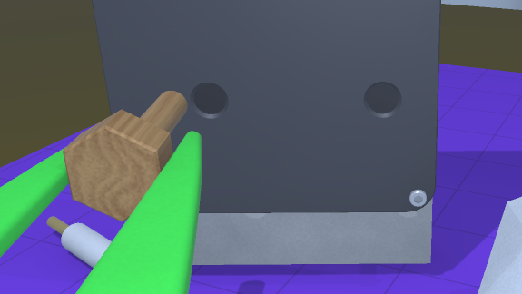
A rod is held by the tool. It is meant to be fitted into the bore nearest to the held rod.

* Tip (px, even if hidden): x=173, y=103
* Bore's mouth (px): x=209, y=100
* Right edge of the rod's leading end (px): x=184, y=103
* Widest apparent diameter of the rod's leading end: 22 px
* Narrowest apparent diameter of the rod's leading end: 19 px
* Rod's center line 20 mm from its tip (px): x=150, y=131
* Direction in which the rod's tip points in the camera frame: [-0.01, -0.38, 0.92]
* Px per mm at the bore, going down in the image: 3.2
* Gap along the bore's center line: 17 mm
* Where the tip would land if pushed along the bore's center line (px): x=189, y=83
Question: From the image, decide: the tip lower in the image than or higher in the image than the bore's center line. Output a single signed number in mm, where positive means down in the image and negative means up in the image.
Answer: -5
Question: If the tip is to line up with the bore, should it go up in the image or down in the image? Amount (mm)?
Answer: 5 mm down
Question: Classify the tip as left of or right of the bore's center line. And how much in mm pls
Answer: 5 mm left
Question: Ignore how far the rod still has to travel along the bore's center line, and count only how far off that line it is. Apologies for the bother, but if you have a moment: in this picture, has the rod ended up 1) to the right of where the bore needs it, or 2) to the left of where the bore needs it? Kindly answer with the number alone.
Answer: 2
